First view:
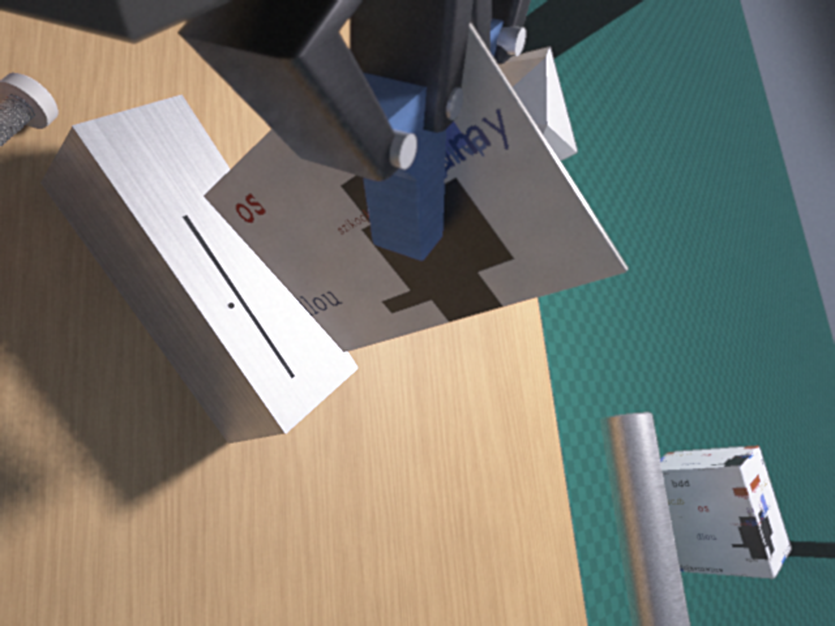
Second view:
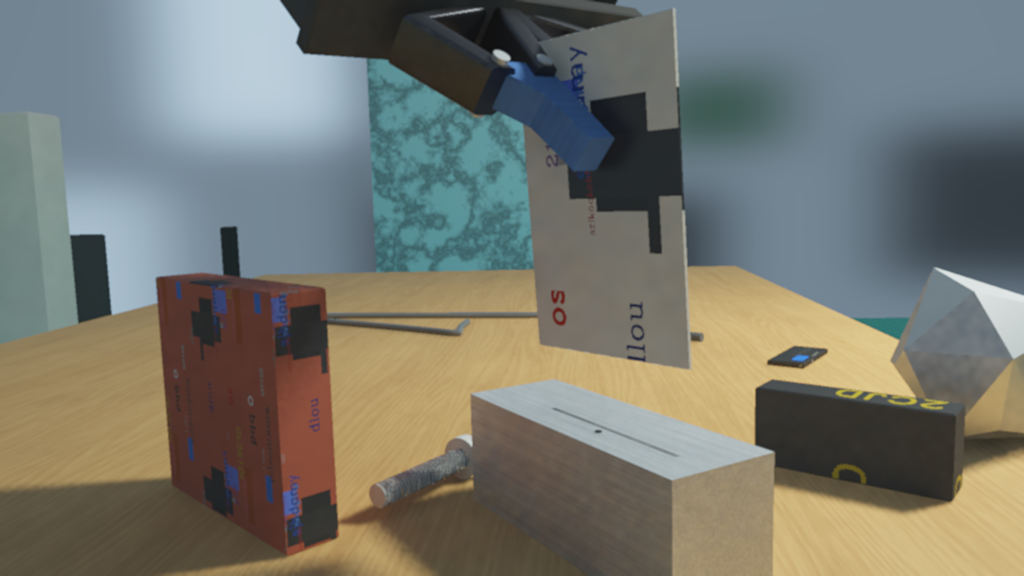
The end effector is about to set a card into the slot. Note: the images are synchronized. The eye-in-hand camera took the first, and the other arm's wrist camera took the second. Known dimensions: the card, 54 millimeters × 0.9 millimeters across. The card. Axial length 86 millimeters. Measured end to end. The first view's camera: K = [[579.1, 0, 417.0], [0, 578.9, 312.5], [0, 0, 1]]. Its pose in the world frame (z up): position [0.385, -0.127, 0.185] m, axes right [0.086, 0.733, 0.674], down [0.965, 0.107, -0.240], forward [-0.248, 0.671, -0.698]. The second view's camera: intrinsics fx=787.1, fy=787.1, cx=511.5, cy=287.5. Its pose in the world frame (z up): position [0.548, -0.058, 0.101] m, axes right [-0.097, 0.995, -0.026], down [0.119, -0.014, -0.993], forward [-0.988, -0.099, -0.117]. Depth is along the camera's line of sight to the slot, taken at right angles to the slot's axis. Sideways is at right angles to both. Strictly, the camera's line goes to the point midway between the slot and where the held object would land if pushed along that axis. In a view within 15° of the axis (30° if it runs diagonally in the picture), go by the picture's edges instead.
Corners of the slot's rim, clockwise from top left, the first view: (182, 218), (188, 216), (294, 374), (290, 378)
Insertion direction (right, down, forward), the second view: [0.03, 0.99, 0.12]
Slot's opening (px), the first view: (240, 299)
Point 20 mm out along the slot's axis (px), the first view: (276, 279)
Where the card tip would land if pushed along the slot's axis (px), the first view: (241, 298)
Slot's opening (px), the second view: (609, 429)
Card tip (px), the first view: (277, 278)

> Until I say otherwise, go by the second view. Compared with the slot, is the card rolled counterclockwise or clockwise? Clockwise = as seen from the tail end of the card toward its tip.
Counterclockwise
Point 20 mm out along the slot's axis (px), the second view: (608, 358)
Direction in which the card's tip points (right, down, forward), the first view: [-0.64, 0.21, 0.74]

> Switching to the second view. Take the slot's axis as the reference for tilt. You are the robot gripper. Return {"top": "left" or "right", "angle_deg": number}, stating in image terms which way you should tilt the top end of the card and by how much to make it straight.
{"top": "right", "angle_deg": 3}

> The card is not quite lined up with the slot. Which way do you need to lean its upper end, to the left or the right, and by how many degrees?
To the right, 3°
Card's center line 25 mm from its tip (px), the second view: (603, 265)
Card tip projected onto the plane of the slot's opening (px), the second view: (609, 429)
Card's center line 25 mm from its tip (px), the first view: (328, 250)

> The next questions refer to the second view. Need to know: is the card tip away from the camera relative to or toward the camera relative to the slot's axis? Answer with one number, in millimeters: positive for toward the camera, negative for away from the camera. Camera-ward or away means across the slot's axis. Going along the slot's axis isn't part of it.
-0.3

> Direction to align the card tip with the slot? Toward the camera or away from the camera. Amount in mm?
0.3 mm toward

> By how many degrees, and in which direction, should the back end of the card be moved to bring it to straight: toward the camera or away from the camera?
2°, away from the camera

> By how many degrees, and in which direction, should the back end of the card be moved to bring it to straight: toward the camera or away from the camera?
2°, away from the camera
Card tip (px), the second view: (608, 356)
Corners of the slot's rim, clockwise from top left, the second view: (551, 409), (556, 408), (679, 455), (674, 456)

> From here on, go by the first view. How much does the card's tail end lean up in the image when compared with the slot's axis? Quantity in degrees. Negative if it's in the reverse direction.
0
